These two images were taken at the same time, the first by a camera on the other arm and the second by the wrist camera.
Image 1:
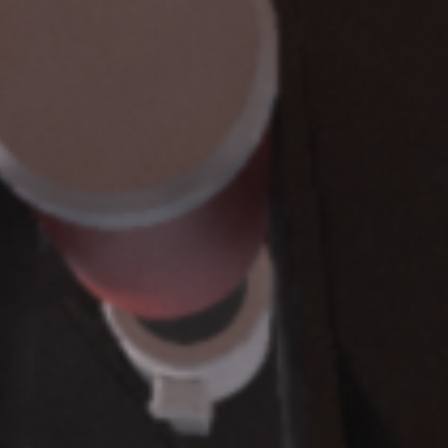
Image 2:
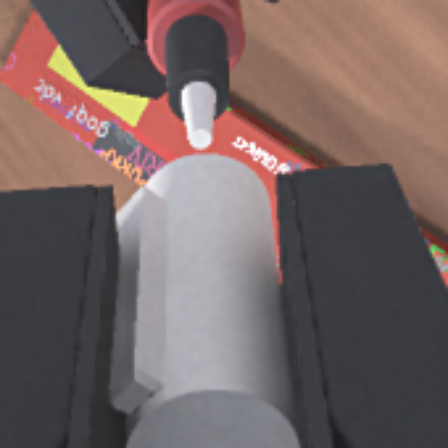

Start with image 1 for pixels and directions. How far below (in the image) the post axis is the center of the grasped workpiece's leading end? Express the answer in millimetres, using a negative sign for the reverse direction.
-0.2
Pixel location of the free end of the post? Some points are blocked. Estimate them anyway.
(179, 259)
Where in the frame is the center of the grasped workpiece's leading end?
(185, 278)
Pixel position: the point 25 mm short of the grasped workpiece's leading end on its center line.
(196, 319)
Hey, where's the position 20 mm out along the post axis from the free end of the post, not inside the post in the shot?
(191, 296)
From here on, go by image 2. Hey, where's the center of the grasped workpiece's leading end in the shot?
(204, 209)
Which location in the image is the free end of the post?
(200, 139)
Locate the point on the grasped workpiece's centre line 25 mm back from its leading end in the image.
(211, 416)
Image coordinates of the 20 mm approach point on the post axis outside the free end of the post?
(206, 265)
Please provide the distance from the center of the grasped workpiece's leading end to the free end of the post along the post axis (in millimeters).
11.6 mm
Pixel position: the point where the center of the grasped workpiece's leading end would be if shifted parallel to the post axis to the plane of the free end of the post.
(201, 141)
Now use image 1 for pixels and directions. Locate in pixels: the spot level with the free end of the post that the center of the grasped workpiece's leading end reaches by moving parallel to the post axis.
(178, 255)
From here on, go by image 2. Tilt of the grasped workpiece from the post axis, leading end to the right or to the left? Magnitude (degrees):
0°
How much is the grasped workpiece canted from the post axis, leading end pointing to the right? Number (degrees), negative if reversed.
0
